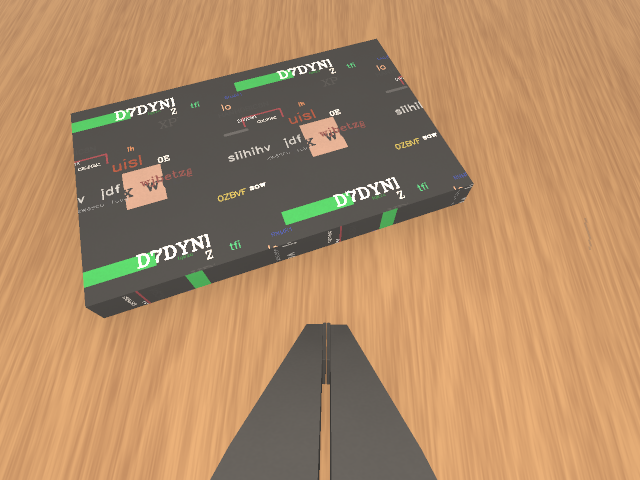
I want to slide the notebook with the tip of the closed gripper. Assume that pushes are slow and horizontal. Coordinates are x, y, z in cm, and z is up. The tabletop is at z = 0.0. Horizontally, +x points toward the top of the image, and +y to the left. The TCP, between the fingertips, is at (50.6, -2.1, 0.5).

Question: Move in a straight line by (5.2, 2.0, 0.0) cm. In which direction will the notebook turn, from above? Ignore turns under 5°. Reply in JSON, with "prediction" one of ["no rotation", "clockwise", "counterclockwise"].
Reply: {"prediction": "no rotation"}

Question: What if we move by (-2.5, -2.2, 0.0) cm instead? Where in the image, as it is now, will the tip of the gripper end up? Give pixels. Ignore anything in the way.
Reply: (399, 413)
